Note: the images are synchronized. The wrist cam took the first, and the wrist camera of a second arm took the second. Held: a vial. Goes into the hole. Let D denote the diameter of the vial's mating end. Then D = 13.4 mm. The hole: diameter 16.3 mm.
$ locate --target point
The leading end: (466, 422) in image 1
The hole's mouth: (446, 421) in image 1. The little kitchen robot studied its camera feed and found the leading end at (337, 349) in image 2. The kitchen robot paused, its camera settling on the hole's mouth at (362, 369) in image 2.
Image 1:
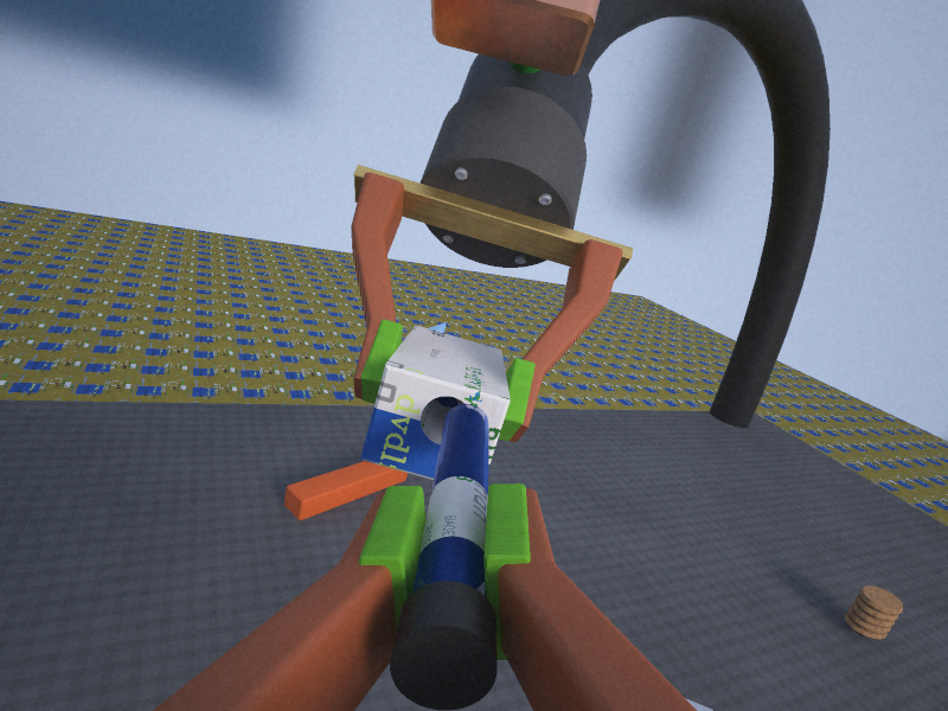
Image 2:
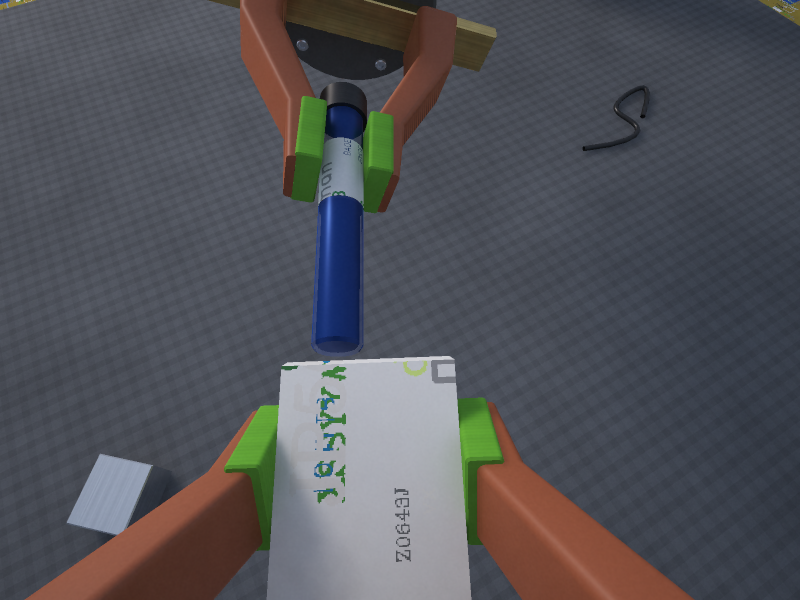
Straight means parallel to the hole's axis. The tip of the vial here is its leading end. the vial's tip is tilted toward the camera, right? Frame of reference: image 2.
yes
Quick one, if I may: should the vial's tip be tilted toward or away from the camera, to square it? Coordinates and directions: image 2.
Away
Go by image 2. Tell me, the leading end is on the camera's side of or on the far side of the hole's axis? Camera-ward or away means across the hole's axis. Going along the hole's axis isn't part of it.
camera's side
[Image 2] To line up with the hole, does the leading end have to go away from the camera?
yes
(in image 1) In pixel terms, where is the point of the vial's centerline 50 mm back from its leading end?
(457, 517)
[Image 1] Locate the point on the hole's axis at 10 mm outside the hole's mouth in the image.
(444, 431)
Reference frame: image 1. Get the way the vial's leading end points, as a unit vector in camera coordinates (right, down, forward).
[0.02, -0.29, 0.96]
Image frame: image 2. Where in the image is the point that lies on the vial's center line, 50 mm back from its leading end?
(341, 193)
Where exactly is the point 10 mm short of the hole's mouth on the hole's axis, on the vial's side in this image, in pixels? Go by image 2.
(362, 332)
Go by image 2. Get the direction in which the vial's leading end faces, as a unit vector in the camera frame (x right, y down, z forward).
[0.04, 0.90, -0.43]
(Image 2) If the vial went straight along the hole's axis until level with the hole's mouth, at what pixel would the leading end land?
(337, 367)
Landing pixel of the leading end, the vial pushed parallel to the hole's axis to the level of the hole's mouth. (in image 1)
(467, 417)
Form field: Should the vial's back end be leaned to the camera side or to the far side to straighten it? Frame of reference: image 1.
The back end should be leaned 5° to the camera side.
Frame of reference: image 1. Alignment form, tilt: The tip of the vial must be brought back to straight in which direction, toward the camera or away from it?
The tip must be brought back 5° away from the camera.
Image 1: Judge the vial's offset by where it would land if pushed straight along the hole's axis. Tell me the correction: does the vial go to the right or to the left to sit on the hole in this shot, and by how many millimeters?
To the left, 6.3 millimeters
